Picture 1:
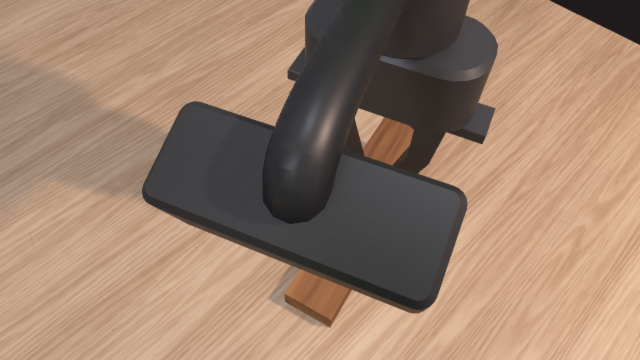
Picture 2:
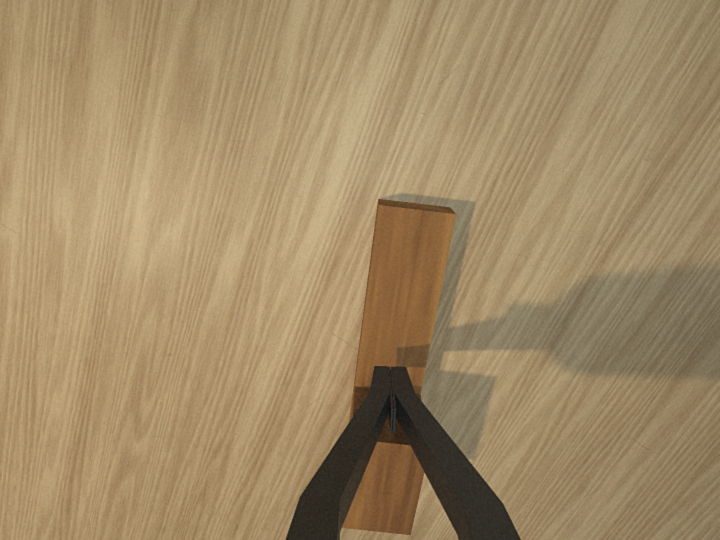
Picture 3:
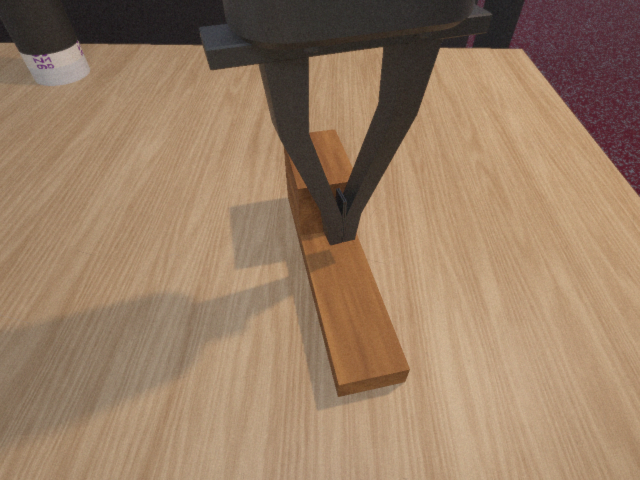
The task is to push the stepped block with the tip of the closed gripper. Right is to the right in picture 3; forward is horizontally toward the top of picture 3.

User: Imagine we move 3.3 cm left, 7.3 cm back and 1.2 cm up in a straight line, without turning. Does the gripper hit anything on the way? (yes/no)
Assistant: no
